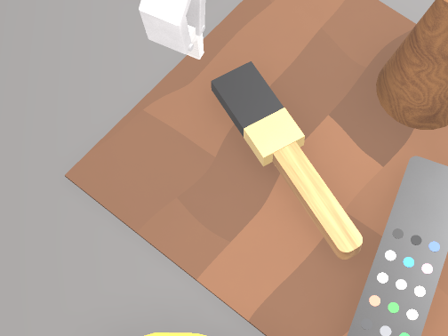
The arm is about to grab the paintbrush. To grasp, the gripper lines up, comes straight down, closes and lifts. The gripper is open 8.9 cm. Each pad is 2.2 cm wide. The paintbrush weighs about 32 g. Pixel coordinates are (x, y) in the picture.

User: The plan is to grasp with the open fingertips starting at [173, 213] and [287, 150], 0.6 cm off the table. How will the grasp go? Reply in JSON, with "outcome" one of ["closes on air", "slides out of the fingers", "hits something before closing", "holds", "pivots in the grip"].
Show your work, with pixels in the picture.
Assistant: Way in: a finger hits the paintbrush at [279, 133].
Answer: {"outcome": "hits something before closing"}
